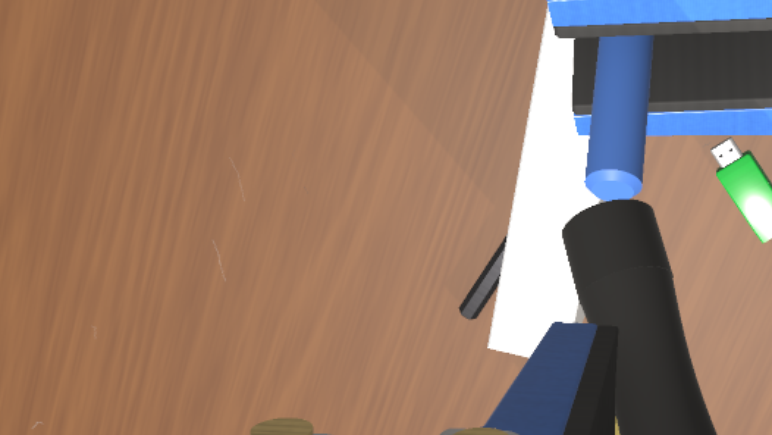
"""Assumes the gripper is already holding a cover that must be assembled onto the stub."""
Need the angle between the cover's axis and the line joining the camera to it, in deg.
64
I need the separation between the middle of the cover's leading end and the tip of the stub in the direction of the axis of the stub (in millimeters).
5.1
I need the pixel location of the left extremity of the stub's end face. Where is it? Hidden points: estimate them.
(591, 189)
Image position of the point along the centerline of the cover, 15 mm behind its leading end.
(639, 337)
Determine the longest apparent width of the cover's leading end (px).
95
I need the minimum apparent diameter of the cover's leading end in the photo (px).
41
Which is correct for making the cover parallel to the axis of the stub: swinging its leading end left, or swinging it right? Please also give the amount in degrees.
19° right
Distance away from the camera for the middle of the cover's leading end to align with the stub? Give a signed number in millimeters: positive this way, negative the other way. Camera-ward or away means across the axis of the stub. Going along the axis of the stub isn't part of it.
1.4
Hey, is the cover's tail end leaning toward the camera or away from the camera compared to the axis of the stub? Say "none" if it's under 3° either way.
none
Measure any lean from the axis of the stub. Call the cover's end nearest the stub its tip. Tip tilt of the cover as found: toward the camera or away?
As found, the tip is tilted 2° toward the camera.
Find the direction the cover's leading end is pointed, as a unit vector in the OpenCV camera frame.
[-0.27, -0.87, 0.41]
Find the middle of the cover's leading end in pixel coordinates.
(607, 221)
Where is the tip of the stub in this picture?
(612, 191)
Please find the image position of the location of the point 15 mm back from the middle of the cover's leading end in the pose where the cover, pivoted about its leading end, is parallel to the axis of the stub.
(596, 338)
